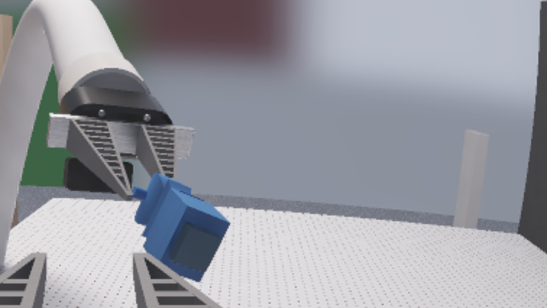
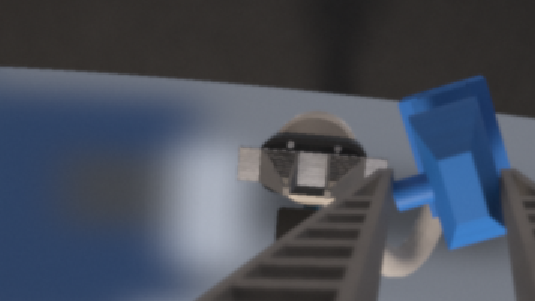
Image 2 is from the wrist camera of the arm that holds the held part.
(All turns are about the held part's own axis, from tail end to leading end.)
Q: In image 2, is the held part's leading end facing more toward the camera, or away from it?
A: Away
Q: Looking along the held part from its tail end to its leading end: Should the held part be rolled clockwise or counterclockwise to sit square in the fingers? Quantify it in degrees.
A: 16° clockwise
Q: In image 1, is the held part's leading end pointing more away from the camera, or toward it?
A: Toward
